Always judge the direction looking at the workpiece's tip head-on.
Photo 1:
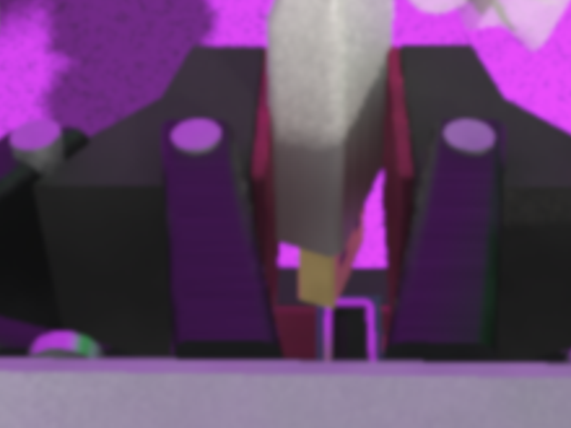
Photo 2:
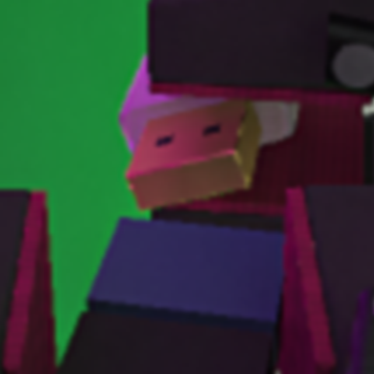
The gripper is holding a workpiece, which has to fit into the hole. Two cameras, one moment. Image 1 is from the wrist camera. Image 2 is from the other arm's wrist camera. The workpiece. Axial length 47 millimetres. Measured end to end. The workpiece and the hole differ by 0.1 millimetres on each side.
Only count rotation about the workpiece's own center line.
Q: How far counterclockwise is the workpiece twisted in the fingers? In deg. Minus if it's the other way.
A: 20

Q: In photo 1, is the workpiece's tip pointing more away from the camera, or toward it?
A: Away

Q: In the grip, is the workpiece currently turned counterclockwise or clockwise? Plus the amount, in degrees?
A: Counterclockwise, 20 degrees
